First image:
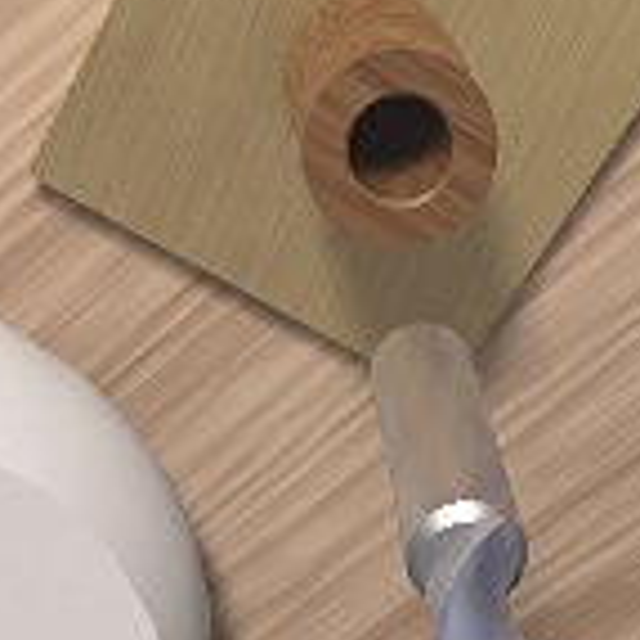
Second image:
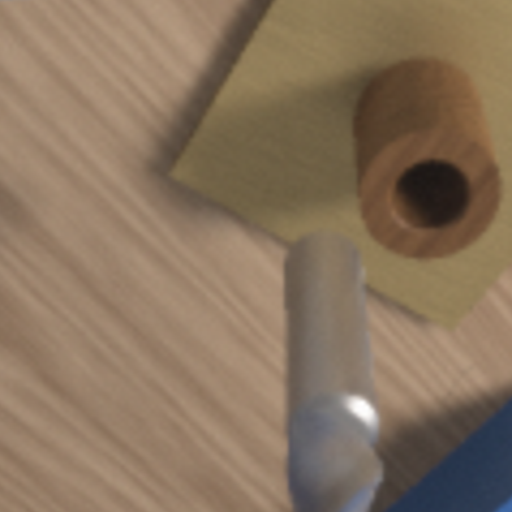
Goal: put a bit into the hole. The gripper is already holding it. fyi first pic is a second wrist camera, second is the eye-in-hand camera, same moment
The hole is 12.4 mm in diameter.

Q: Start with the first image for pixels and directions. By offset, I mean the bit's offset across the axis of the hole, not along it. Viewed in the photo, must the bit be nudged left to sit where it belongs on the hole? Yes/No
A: No

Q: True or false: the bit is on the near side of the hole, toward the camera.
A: False

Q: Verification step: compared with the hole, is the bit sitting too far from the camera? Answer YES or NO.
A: YES

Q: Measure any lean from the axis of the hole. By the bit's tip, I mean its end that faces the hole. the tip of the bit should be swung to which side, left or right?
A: left

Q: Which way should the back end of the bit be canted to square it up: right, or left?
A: It should be canted right.

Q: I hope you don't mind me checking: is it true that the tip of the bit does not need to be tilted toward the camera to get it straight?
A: No
